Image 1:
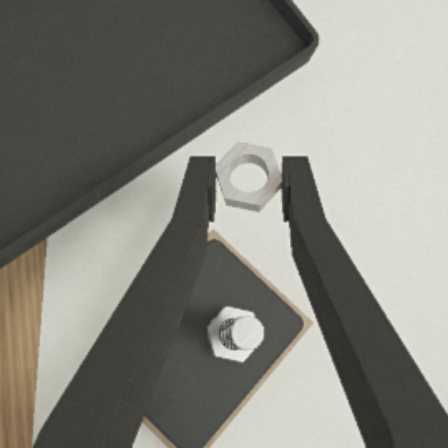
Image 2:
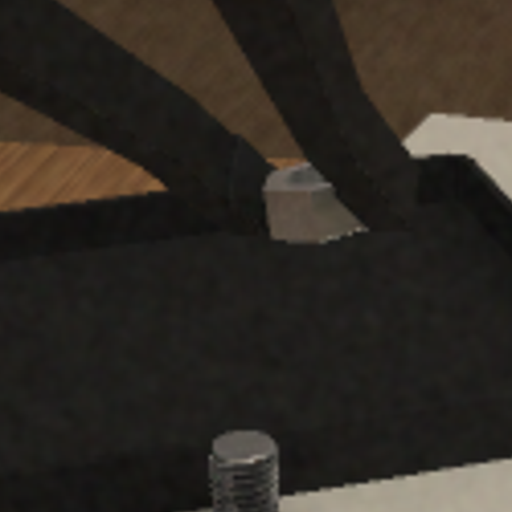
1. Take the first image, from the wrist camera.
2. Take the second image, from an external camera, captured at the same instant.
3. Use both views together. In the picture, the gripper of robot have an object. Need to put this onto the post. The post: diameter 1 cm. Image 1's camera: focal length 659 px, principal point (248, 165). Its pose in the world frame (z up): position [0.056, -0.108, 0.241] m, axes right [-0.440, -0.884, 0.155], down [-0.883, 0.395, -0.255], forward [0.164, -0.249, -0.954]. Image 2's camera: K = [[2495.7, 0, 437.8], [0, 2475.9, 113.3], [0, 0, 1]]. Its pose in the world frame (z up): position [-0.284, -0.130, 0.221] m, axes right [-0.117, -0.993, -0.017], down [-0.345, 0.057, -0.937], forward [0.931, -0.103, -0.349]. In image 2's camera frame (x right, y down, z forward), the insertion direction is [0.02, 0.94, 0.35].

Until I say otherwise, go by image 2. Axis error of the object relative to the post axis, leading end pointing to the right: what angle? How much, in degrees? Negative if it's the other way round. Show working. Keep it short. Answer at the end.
Leading end at (324, 225)
10 mm back along its center line: (314, 165)
If it were straight, that would be at (322, 167)
The difference has a component of 7.9 px to the left
At about 6.33 px/mm, that's 7.9 / 6.33 = 1.2 mm
Its back end leans asin(1.2 / 10) = 7° that way, so its leading end points to the right
Answer: 7
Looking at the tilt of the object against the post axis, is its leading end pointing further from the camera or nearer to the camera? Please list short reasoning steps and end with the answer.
If it were straight, the object would be seen about 67° from end-on
It's seen about 73° from end-on
Its back end leans 73 - 67 = 6° further from the camera, so its leading end points nearer to the camera
Answer: nearer
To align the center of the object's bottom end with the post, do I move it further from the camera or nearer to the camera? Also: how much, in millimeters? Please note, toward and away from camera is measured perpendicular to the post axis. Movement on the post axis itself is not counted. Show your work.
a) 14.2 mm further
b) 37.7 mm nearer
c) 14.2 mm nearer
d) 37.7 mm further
Leading end at (324, 225), post at (242, 444)
Gap along the axis ≈ 18.8 mm
Pushed straight on, it lands at (328, 331)
Its miss has a component of 109.0 px further from the camera
Scale that way ≈ 2.89 px/mm
Offset = 109.0 / 2.89 = 37.7 mm
Answer: b
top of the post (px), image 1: (247, 332)
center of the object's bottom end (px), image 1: (248, 181)
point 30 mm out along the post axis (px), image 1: (266, 331)
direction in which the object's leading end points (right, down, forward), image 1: [0.00, 0.30, 0.95]
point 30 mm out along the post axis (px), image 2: (233, 259)
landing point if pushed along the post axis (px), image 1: (239, 196)
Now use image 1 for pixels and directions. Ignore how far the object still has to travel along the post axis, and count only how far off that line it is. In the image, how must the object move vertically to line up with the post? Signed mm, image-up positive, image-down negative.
-40.2 mm
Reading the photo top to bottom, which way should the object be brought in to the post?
Toward the bottom
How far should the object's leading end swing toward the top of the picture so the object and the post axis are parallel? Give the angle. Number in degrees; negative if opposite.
2
